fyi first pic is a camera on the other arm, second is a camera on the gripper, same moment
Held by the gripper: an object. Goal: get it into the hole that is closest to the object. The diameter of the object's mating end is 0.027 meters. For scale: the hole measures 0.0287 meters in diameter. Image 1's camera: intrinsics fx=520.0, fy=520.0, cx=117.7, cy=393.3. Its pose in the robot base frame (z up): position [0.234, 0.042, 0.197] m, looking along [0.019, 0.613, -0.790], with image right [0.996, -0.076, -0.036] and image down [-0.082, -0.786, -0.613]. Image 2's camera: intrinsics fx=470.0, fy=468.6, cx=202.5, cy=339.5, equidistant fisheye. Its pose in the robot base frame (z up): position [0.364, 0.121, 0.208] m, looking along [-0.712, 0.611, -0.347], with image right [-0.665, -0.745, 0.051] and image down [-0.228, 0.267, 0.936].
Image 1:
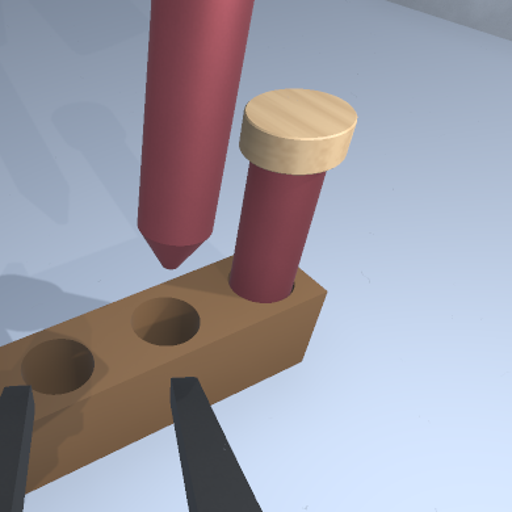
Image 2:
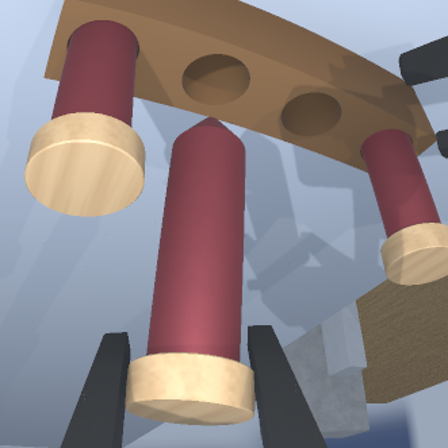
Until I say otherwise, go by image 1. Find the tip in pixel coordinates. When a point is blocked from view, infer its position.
(170, 264)
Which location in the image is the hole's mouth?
(165, 320)
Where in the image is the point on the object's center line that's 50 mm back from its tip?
(187, 124)
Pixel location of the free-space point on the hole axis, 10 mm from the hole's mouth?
(166, 302)
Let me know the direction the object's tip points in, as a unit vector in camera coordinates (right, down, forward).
[-0.03, 0.68, 0.73]
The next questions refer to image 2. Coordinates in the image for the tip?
(211, 122)
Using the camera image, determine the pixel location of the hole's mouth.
(216, 80)
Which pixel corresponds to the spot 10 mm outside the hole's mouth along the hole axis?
(217, 95)
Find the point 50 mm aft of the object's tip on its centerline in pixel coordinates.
(203, 226)
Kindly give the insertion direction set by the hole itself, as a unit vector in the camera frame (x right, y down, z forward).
[-0.05, -0.94, 0.35]
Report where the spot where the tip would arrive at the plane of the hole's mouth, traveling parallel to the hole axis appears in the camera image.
(207, 83)
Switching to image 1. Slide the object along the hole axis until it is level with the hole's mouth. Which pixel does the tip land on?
(167, 314)
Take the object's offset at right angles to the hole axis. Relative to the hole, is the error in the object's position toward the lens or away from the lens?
Away from the lens
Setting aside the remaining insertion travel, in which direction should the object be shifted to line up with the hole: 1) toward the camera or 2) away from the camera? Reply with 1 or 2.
1
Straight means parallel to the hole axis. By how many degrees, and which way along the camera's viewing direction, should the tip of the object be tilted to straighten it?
6° away from the camera
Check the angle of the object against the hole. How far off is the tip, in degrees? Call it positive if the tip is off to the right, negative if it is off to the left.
-3°
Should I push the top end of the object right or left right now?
Left
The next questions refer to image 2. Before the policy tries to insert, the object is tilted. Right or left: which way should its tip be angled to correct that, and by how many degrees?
Left, 7 degrees
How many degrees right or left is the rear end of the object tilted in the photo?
7° left.
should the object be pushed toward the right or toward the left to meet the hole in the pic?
toward the right
